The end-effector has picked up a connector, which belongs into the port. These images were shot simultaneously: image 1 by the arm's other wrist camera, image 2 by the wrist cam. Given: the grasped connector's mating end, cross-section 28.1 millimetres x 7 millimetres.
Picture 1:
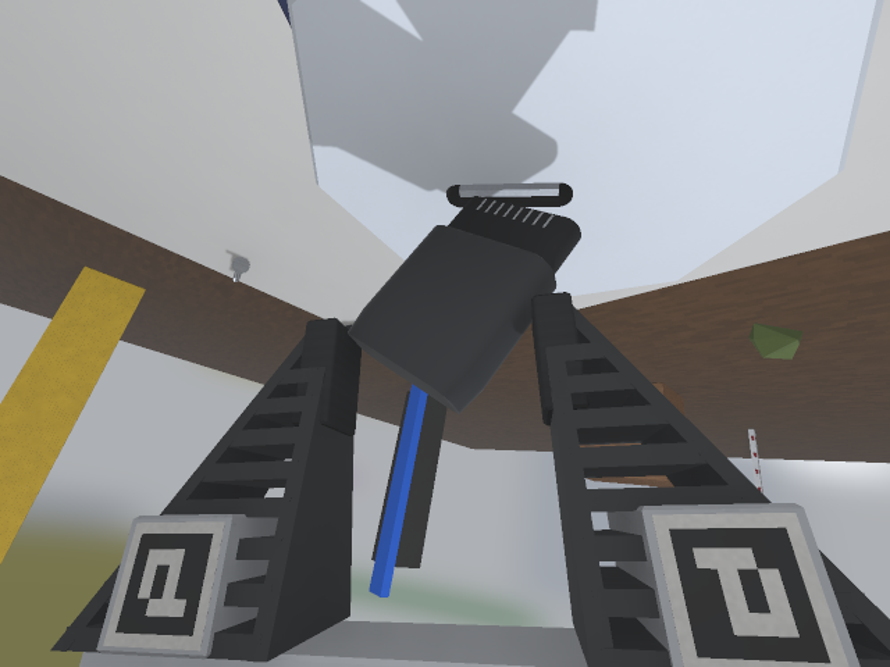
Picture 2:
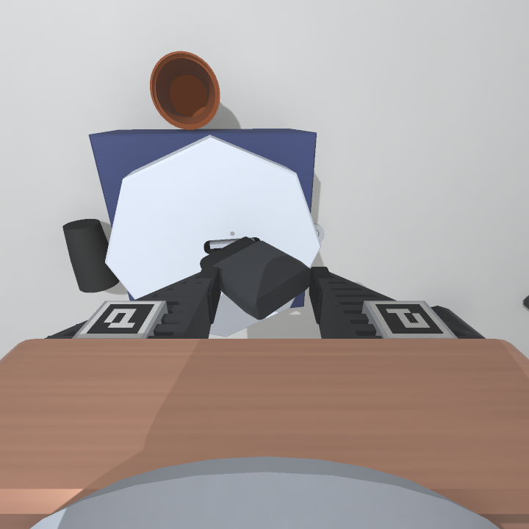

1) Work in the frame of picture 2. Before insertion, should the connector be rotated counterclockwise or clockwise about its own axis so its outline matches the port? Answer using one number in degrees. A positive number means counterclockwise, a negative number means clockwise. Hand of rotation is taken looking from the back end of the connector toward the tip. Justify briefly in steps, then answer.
Across its tip, its midline runs from (200, 266) to (249, 240)
Matched to the port, that would run from (199, 260) to (249, 245)
So it's rolled about 11° counterclockwise
Final answer: -11
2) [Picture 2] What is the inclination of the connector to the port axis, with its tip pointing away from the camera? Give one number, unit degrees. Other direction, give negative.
-5
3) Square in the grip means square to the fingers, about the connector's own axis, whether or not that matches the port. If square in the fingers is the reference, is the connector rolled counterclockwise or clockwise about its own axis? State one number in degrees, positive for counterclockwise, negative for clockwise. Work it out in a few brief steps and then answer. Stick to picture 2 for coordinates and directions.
Across its tip, its midline runs from (200, 266) to (249, 240)
Square in the fingers, that would run from (199, 261) to (249, 245)
So it's rolled about 10° counterclockwise
Final answer: 10
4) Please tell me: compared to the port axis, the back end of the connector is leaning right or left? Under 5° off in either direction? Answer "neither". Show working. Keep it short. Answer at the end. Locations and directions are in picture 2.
Tip at (225, 252)
30 mm back along its center line: (264, 279)
If it were straight, that would be at (231, 284)
The difference has a component of 34.2 px right
At about 2.52 px/mm, that's 34.2 / 2.52 = 13.6 mm
Its back end leans asin(13.6 / 30) = 27° that way, so its tip points left
Final answer: right
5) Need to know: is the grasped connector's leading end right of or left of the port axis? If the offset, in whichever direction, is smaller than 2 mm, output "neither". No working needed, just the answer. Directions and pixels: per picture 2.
left
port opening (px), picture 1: (507, 196)
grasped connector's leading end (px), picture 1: (522, 217)
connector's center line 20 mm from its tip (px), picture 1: (468, 284)
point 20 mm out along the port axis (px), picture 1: (497, 270)
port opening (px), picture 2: (232, 245)
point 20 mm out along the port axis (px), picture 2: (236, 263)
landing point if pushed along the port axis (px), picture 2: (225, 247)
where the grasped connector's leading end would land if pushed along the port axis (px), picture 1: (524, 194)
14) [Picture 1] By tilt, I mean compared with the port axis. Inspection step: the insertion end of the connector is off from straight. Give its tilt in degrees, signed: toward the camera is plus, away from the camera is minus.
2°
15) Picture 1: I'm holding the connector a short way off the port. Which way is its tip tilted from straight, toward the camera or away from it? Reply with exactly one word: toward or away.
toward
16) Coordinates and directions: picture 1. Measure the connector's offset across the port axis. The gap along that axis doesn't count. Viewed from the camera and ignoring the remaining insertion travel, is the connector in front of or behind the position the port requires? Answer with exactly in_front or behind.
in_front
